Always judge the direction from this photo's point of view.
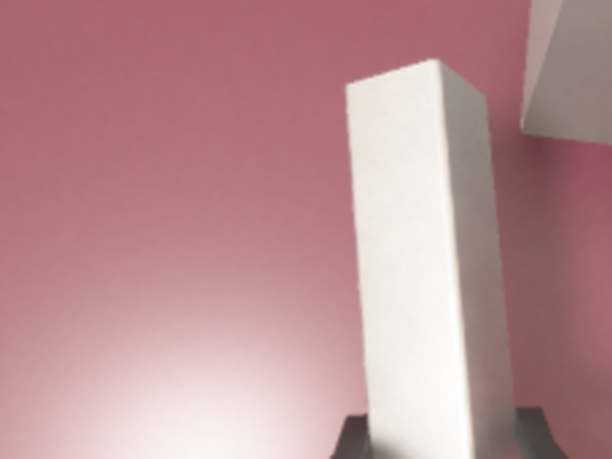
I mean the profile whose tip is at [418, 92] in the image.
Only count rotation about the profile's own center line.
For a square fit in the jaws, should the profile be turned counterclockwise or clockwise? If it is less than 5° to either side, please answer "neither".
clockwise

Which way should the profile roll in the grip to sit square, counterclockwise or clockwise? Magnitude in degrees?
30° clockwise
